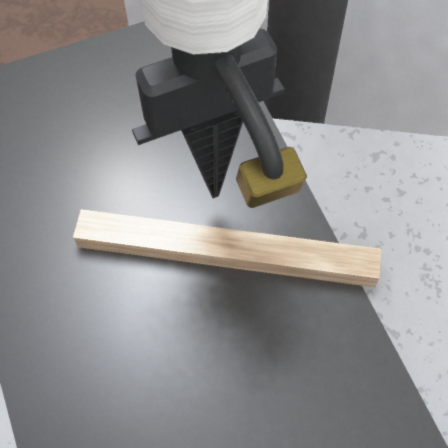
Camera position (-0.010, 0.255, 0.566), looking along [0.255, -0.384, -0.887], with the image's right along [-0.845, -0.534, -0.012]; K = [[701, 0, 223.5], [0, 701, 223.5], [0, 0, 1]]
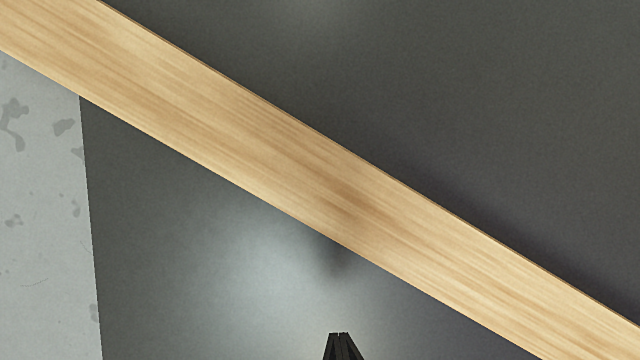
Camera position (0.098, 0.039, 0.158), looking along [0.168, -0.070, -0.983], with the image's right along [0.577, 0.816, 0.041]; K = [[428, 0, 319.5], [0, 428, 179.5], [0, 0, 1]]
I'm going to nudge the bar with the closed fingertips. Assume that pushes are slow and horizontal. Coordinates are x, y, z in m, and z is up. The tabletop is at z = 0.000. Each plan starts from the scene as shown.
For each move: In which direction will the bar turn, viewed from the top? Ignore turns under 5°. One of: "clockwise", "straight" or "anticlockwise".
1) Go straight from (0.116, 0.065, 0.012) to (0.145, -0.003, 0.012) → anticlockwise
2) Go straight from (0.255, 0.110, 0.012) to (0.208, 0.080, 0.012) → straight
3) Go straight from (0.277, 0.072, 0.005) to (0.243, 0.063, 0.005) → straight
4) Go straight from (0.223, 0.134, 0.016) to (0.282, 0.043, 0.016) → clockwise
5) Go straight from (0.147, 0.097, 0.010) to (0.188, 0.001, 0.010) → clockwise
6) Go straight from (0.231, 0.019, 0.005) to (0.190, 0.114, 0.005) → anticlockwise
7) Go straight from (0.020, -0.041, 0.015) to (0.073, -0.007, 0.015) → straight
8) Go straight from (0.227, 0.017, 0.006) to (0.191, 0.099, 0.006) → anticlockwise
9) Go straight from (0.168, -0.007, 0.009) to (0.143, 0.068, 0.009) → anticlockwise
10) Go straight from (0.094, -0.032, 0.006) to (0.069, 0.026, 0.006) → clockwise
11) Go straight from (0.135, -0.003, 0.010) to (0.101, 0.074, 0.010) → clockwise
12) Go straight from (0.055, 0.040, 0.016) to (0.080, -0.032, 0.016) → anticlockwise
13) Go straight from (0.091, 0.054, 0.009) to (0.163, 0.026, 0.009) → straight
